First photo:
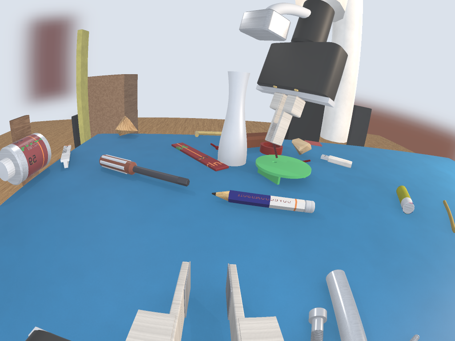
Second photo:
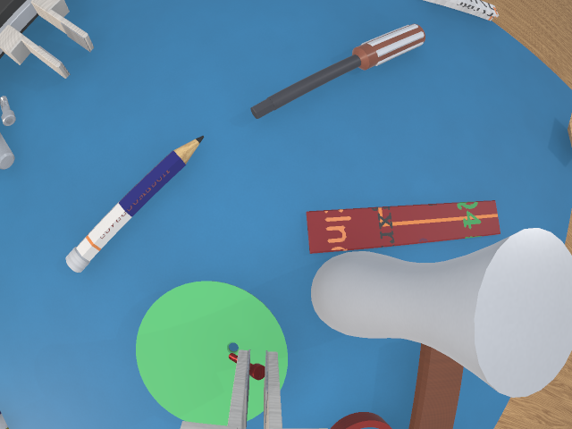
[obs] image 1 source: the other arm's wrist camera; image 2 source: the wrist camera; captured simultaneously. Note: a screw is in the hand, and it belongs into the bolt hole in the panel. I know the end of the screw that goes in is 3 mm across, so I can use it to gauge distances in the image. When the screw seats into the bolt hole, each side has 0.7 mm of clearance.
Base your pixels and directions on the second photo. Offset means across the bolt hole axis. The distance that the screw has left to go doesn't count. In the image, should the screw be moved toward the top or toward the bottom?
Top
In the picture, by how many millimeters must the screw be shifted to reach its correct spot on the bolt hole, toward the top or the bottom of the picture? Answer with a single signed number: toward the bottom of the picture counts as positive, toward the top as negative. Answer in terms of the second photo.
-2.5 mm
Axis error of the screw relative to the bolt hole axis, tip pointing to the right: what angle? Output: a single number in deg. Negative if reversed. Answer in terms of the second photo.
-30.7
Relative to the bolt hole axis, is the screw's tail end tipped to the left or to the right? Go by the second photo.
Right
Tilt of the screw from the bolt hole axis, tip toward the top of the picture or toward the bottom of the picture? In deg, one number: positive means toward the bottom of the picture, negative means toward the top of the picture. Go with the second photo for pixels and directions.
-3.2
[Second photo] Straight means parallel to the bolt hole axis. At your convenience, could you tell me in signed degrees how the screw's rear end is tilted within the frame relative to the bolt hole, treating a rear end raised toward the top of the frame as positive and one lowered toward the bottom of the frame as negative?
-3.2°
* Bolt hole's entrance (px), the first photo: (274, 161)
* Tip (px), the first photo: (276, 157)
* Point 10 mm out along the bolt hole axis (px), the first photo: (275, 153)
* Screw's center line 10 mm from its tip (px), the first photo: (275, 149)
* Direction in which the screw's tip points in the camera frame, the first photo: [0.19, 0.98, -0.07]
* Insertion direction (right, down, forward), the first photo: [-0.07, 0.92, 0.39]
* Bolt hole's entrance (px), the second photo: (233, 347)
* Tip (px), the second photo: (231, 356)
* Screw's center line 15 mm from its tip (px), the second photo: (249, 366)
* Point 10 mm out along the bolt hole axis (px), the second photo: (231, 353)
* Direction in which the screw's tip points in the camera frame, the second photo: [-0.57, 0.09, 0.82]
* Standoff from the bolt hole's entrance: 4.8 mm
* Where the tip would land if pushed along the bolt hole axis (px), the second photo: (232, 353)
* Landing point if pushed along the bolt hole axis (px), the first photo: (276, 161)
